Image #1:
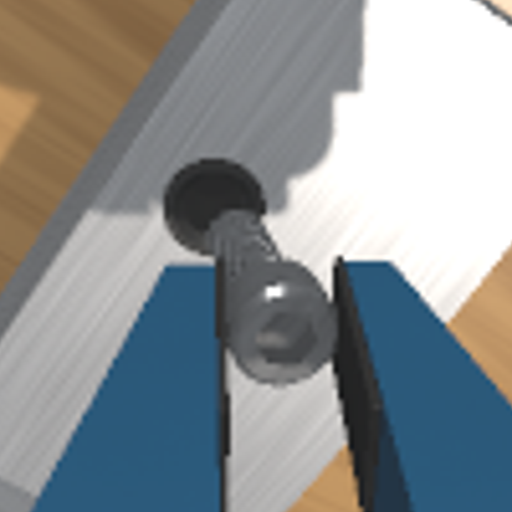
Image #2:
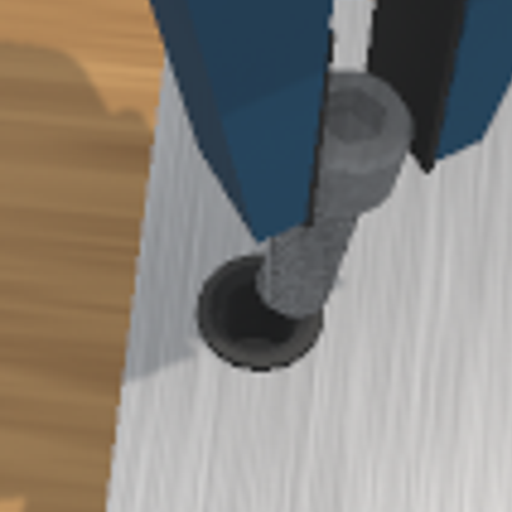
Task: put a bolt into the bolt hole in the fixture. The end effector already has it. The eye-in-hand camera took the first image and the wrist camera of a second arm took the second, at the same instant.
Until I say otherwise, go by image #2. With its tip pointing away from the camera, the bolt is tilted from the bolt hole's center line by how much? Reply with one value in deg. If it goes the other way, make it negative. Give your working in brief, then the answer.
Tip at (293, 287)
20 mm back along its center line: (332, 173)
If it were straight, that would be at (305, 189)
The difference has a component of 19.5 px away from the camera
At about 8.79 px/mm, that's 19.5 / 8.79 = 2.2 mm
Its tail end leans asin(2.2 / 20) = 6° that way, so its tip points towards the camera
Answer: -6
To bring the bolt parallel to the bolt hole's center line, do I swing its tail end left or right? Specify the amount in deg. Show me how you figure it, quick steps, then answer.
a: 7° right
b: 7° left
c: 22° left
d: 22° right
Tip at (293, 287)
20 mm back along its center line: (332, 173)
If it were straight, that would be at (305, 189)
The difference has a component of 24.6 px right
At about 10.22 px/mm, that's 24.6 / 10.22 = 2.4 mm
Its tail end leans asin(2.4 / 20) = 7° that way, so its tip points left
Answer: b
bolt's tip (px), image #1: (236, 236)
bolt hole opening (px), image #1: (214, 209)
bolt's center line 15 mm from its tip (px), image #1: (259, 284)
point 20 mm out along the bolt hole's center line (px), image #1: (215, 275)
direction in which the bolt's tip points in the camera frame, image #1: [-0.16, -0.31, 0.94]
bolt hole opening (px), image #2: (260, 309)
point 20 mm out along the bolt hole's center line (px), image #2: (270, 215)
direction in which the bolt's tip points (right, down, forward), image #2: [-0.08, 0.46, 0.88]
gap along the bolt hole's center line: 5.1 mm
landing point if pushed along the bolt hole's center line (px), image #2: (290, 310)
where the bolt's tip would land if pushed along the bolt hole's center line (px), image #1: (235, 220)
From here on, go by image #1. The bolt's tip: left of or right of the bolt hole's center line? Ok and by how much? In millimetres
2.7 mm right
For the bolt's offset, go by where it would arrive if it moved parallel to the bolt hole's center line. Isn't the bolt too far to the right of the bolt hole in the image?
Yes
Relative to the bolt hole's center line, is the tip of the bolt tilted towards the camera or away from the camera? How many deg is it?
1° away
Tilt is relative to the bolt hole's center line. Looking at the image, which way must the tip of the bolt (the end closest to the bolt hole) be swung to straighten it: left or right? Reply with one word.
right
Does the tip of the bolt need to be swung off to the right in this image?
Yes.
